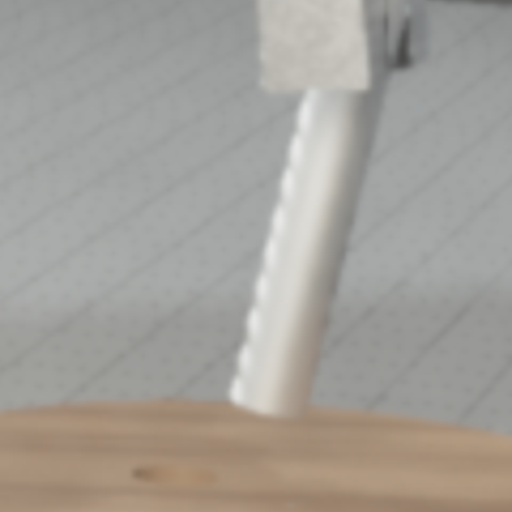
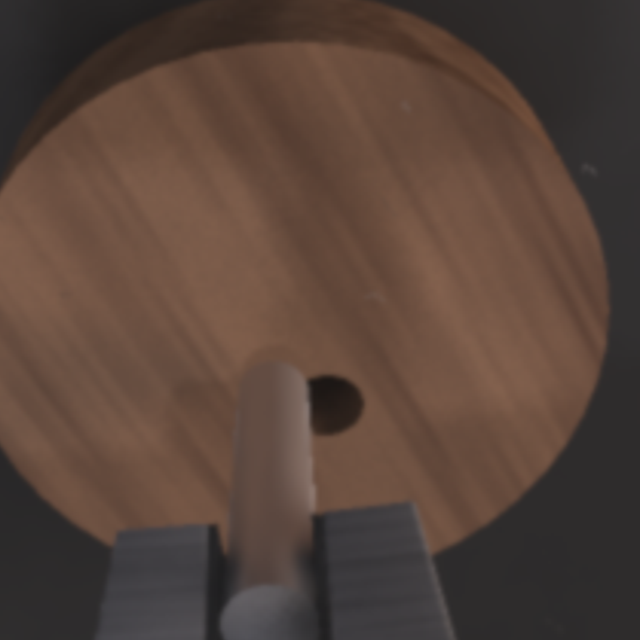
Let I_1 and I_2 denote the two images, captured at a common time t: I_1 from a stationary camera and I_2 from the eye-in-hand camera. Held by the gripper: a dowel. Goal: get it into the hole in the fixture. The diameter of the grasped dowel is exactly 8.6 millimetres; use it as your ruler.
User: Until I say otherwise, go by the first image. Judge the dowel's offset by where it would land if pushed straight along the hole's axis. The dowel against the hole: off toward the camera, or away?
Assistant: away
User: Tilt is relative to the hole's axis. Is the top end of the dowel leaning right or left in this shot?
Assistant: Right.
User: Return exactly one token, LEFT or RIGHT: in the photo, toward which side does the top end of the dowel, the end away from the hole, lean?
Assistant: RIGHT
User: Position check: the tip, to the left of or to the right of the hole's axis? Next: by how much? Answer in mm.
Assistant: 9.9 mm right
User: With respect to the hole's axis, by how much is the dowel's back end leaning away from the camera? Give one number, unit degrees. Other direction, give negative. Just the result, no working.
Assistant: -3
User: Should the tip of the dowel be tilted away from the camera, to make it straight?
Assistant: No
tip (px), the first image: (268, 404)
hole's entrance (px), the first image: (176, 475)
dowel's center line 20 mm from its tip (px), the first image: (311, 235)
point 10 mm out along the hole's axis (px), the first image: (181, 387)
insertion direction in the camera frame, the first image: [-0.06, 0.99, 0.14]
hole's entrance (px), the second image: (326, 406)
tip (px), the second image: (272, 392)
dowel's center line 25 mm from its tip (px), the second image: (272, 489)
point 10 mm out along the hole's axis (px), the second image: (330, 451)
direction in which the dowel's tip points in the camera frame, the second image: [0.04, -0.15, 0.99]
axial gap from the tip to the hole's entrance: 7.9 mm
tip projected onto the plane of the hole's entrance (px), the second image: (271, 358)
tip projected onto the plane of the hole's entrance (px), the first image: (264, 473)
